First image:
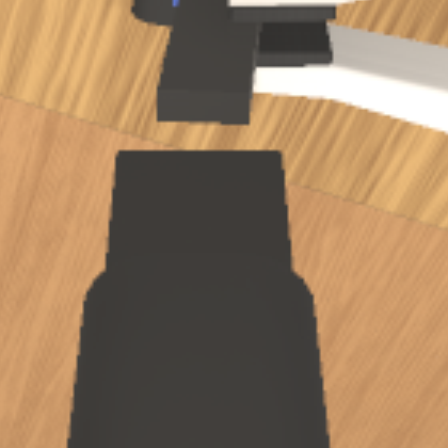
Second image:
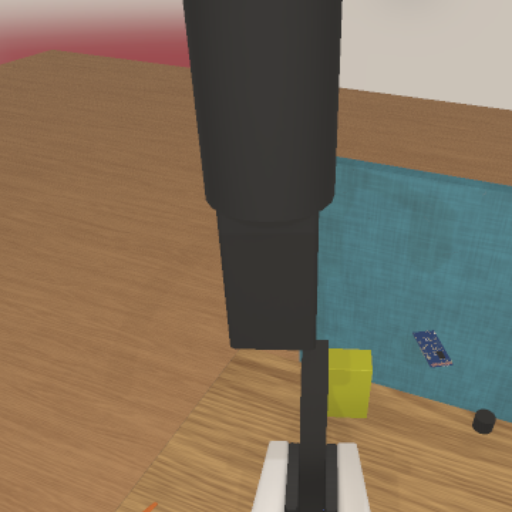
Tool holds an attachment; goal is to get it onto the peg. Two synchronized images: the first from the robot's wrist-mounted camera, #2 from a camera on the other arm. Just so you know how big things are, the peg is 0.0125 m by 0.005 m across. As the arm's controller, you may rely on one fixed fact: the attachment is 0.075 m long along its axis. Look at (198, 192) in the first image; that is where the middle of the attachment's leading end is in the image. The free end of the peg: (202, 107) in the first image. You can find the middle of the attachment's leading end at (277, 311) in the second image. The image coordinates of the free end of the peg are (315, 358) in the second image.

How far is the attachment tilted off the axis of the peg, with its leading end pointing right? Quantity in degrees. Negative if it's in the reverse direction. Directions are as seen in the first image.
-5
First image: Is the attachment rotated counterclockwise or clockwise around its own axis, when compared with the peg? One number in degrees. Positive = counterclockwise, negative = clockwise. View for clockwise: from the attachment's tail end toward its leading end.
0
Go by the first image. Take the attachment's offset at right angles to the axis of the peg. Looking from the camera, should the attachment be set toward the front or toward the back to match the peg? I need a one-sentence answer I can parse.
It should be set toward the front.
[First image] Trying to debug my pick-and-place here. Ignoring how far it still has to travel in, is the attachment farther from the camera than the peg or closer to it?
Farther
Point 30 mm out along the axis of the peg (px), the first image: (179, 242)
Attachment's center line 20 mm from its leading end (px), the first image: (198, 290)
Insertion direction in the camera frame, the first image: [0.12, -0.62, 0.78]
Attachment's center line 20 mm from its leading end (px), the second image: (273, 207)
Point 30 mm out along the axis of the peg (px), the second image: (319, 203)
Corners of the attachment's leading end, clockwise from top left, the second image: (245, 278), (317, 279), (315, 352), (229, 350)
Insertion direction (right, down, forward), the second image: [-0.01, 0.84, 0.54]
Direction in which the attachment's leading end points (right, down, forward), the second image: [0.00, 0.79, 0.61]
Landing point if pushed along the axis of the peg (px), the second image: (278, 358)
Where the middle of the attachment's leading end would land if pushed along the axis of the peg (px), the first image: (205, 150)
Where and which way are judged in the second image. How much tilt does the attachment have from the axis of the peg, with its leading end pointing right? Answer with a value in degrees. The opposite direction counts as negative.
+1
